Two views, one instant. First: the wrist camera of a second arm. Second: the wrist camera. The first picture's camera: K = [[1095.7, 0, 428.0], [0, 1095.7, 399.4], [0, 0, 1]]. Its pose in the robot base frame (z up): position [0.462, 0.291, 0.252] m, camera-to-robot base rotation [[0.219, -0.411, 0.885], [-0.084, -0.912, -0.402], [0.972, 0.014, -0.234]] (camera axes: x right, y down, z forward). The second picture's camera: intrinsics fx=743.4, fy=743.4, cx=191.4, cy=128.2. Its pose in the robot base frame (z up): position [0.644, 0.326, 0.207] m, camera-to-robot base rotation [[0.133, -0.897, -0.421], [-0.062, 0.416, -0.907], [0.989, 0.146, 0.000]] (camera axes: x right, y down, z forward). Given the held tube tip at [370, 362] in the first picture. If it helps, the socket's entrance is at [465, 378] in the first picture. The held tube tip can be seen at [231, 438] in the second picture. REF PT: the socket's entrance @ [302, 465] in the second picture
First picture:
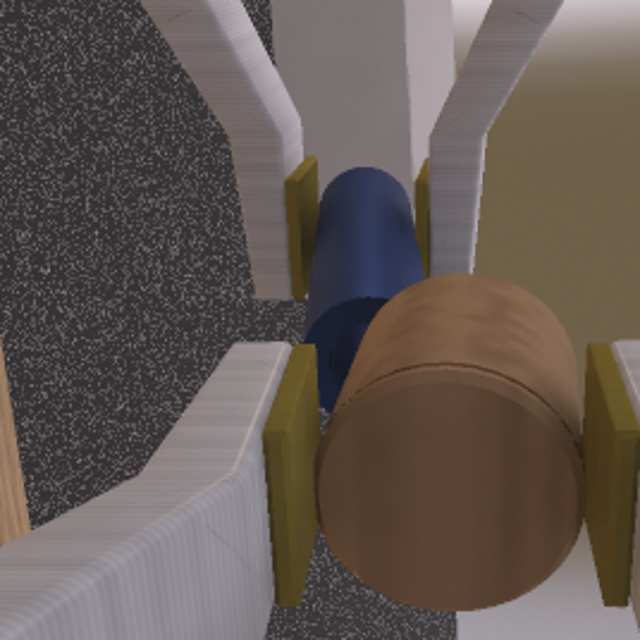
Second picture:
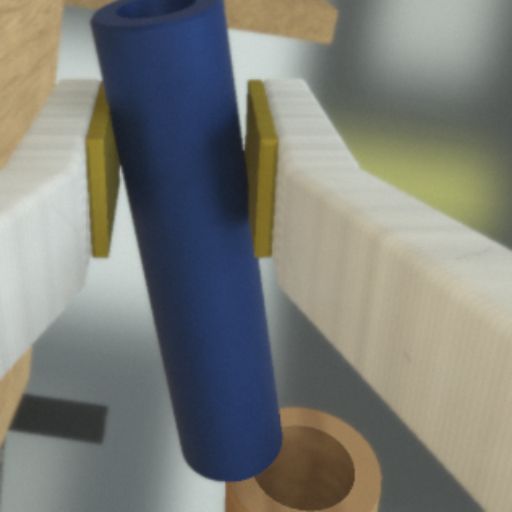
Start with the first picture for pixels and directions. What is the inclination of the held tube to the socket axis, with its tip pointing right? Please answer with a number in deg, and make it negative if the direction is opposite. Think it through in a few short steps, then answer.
Tip at [370, 362]
50 mm back along its center line: [365, 233]
If it were straight, that would be at [419, 231]
The difference has a component of 51.1 px left
At about 6.91 px/mm, that's 51.1 / 6.91 = 7.4 mm
Its tail end leans asin(7.4 / 50) = 9° that way, so its tip points right
=> 9

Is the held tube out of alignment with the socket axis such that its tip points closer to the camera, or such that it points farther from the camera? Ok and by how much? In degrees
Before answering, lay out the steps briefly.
Tip at [370, 362]
50 mm back along its center line: [365, 233]
If it were straight, that would be at [419, 231]
The difference has a component of 14.1 px farther from the camera
At about 6.67 px/mm, that's 14.1 / 6.67 = 2.1 mm
Its tail end leans asin(2.1 / 50) = 2° that way, so its tip points closer to the camera
=> Closer, 2°

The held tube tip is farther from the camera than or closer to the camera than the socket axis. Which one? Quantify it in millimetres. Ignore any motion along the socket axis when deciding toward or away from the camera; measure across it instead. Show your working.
The first picture: tip at [370, 362], socket at [465, 378]
The second picture: tip at [231, 438], socket at [302, 465]
Let g be the gap along the axis, d the offset away from the first picture's camera, and s the offset to the right in the first picture
s ≈ -9.7 mm
In the first picture it looks 0.2 mm out along the axis: 0.4 g - 0.91 d - 0.1 s = 0.2
In the second picture it looks 1.8 mm out along the axis: 0.66 g + 0.66 d + 0.34 s = 1.8
Solving: g = 4.8 mm, d = 2.9 mm
=> Farther, 2.9 mm
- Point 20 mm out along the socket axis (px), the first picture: [476, 310]
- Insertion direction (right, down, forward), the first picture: [-0.09, 0.41, -0.91]
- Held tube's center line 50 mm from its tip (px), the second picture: [174, 112]
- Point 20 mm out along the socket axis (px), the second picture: [312, 355]
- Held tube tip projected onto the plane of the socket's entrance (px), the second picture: [230, 463]
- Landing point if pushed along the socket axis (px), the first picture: [363, 380]
